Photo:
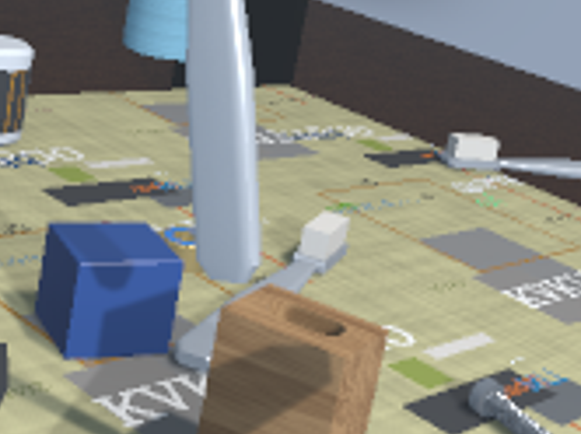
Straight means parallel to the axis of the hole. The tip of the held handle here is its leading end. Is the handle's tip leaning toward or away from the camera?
It's leaning toward the camera.
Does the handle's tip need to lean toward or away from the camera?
It needs to lean away from the camera.
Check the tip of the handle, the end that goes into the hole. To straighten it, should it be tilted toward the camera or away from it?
Away from it
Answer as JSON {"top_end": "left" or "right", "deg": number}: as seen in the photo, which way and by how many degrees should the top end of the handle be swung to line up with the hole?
{"top_end": "right", "deg": 13}
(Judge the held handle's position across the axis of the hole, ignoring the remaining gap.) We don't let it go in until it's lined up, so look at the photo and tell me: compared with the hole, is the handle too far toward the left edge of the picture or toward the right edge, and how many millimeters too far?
Toward the left edge, 17.0 mm
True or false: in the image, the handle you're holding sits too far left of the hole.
True
